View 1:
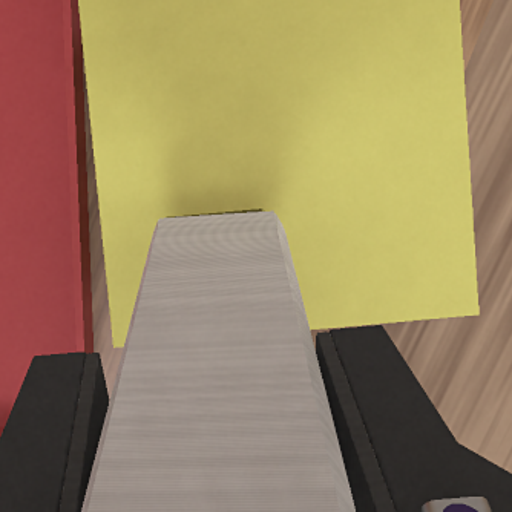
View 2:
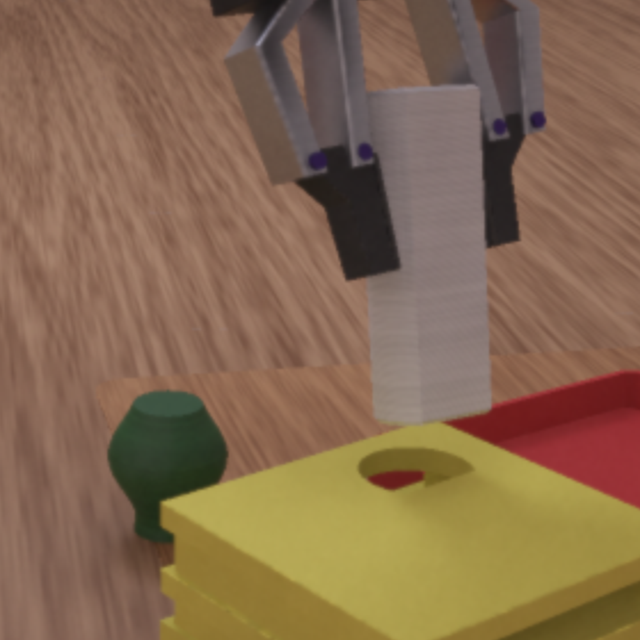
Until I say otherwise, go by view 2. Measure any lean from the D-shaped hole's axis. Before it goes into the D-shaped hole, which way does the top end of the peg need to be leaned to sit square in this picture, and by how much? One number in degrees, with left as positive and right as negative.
-7°
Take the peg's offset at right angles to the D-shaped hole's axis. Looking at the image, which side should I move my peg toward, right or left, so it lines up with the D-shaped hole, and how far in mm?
Left, 3.2 mm
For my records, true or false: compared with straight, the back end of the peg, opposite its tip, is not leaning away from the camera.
False
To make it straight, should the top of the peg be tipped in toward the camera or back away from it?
It should be tipped 13 degrees in toward the camera.
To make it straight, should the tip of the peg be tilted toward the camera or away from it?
The tip should be tilted 13° away from the camera.
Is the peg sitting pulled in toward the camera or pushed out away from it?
Pulled in toward the camera, 3.1 mm.
